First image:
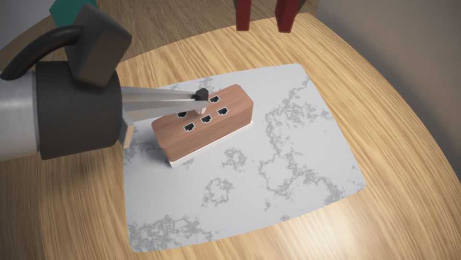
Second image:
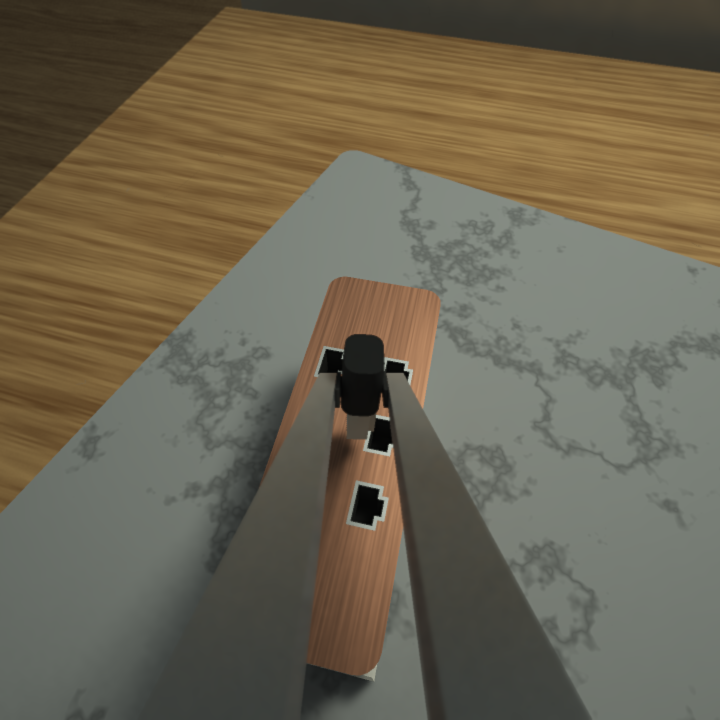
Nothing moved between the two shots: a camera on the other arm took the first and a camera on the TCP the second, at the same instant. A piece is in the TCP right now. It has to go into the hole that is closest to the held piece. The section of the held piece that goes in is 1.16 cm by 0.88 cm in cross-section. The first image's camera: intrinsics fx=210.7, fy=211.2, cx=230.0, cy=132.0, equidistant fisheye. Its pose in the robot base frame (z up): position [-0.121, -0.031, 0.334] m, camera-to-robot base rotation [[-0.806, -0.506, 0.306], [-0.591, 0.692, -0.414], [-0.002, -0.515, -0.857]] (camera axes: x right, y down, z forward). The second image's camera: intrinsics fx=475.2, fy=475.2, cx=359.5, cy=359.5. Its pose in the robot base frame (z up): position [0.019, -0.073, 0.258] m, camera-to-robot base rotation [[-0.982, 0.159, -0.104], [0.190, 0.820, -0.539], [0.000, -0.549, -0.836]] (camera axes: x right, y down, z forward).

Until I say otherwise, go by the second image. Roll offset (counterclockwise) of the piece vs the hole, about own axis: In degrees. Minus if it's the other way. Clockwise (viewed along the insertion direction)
12.6
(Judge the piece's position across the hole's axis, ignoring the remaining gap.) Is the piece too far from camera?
No
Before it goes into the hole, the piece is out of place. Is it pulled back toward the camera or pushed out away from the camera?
Pulled back
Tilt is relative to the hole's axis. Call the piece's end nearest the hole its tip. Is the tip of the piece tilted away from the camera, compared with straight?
No
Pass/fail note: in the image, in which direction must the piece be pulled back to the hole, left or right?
Right
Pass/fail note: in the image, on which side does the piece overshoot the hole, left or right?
Left
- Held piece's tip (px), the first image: [200, 110]
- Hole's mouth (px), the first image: [206, 118]
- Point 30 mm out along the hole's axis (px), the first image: [203, 104]
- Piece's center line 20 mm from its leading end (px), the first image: [201, 100]
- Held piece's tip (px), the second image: [356, 424]
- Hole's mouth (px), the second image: [380, 434]
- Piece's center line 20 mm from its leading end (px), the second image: [360, 385]
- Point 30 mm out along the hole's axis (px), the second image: [384, 392]
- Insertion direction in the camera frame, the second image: [0.00, 0.55, 0.84]
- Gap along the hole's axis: 11.2 mm
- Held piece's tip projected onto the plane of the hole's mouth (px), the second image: [356, 438]
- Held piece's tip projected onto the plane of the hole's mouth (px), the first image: [201, 115]
